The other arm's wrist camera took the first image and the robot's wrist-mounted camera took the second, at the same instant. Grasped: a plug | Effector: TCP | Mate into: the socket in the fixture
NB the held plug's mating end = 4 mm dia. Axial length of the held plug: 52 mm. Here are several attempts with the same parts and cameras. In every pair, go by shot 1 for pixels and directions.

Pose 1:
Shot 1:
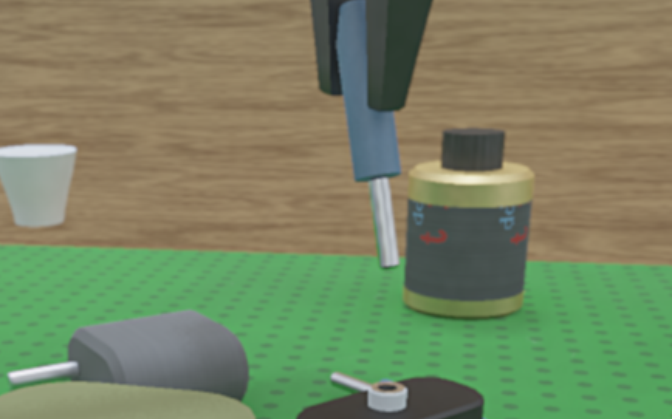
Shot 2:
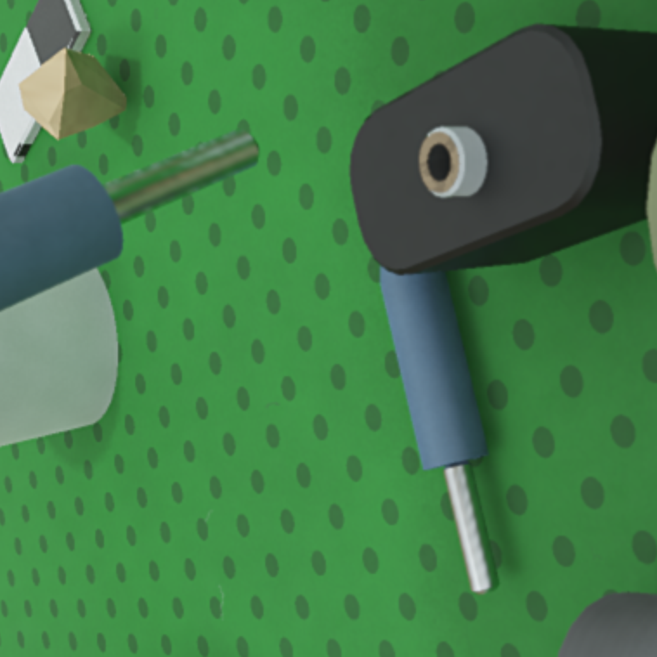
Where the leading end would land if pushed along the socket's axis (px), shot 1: (384, 392)
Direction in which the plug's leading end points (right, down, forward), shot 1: [0.14, 0.99, 0.05]

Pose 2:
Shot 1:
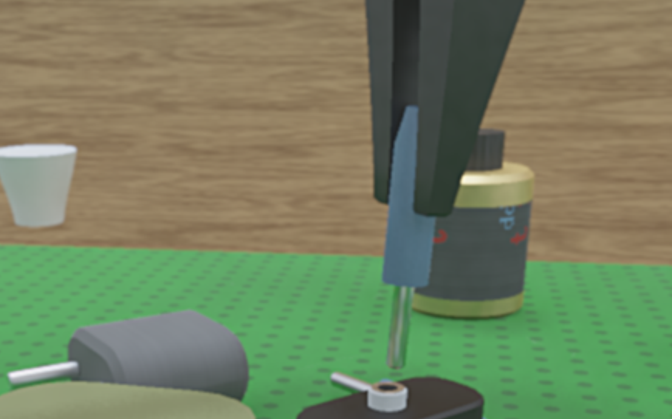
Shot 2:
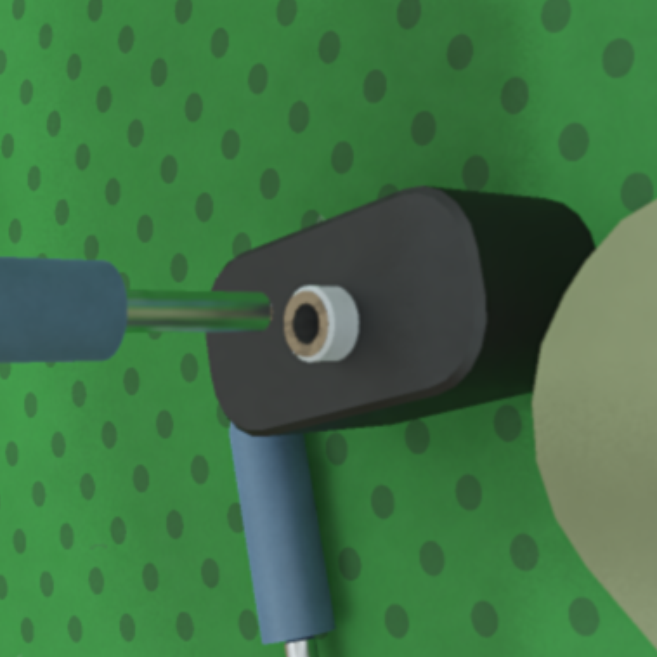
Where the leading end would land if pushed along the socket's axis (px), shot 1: (394, 388)
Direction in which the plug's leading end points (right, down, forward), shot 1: [-0.04, 0.94, 0.34]

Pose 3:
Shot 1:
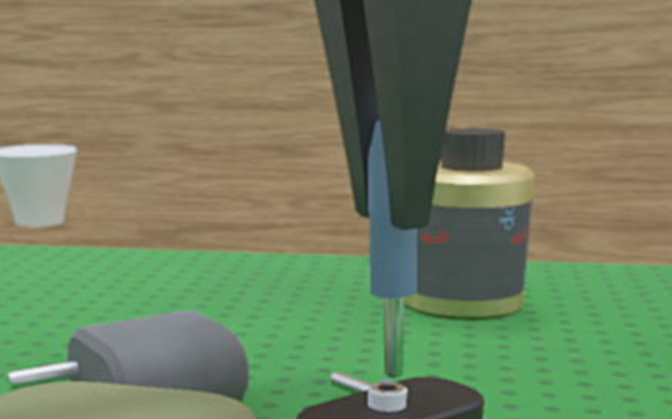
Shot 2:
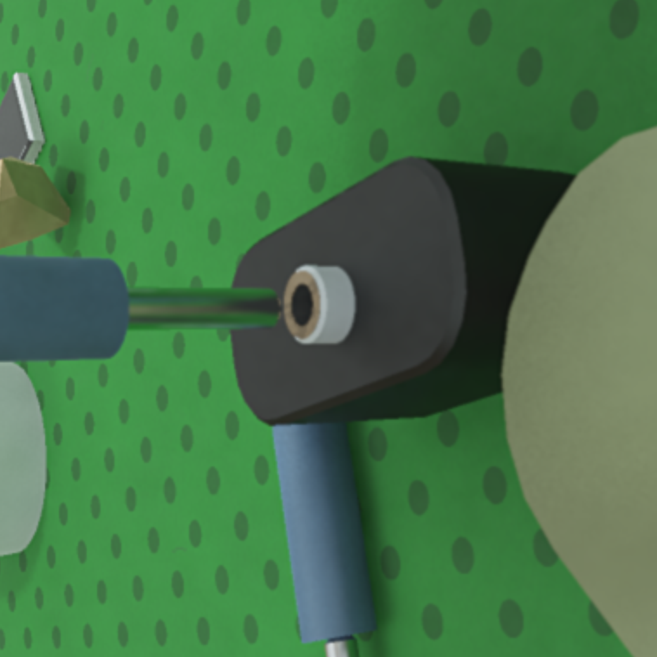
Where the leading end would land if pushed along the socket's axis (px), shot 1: (393, 386)
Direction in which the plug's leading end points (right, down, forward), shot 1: [0.07, 0.93, 0.37]

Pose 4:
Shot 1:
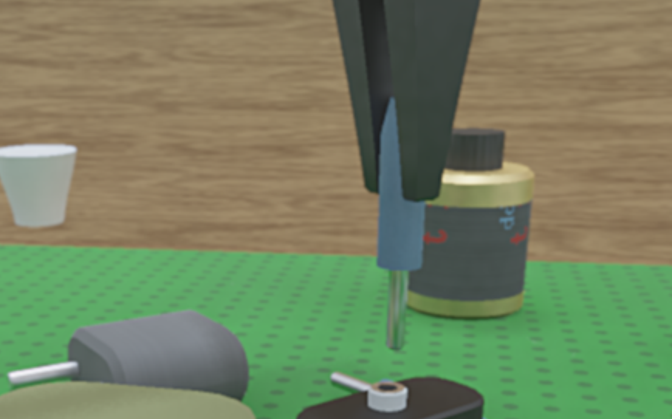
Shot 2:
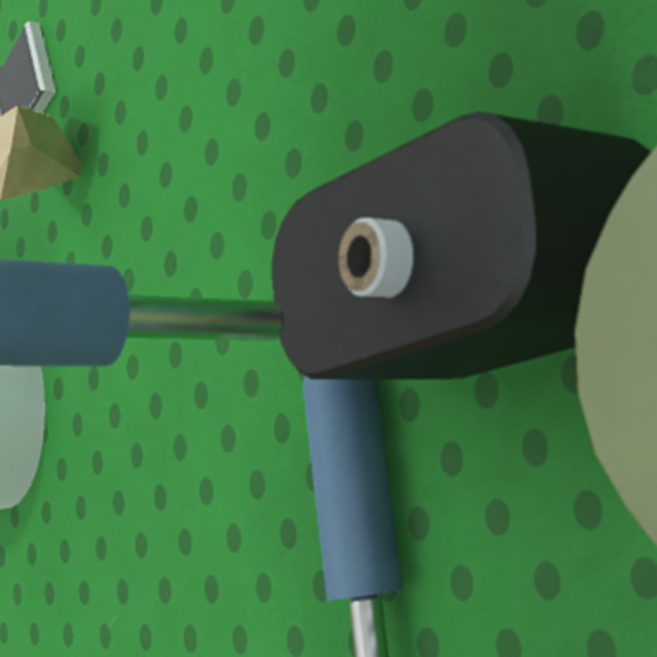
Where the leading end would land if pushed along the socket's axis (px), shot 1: (393, 374)
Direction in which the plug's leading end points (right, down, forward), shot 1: [0.02, 0.93, 0.36]

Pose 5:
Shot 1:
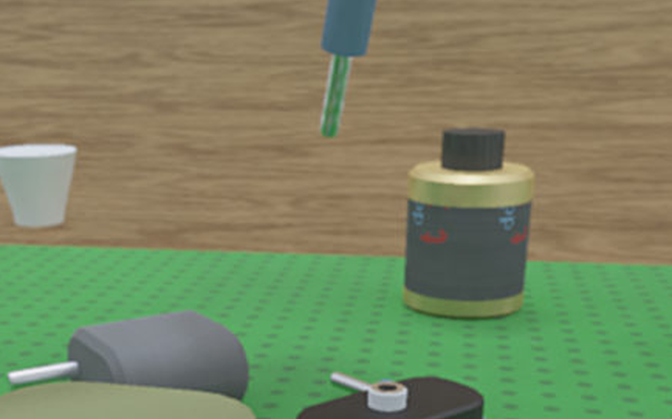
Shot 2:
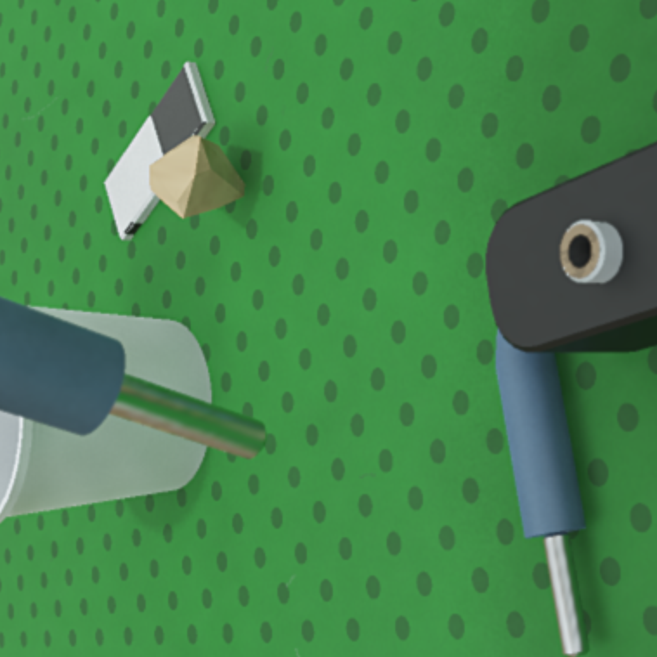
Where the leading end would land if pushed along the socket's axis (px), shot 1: (324, 360)
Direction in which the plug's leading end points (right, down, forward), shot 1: [-0.10, 0.78, 0.61]
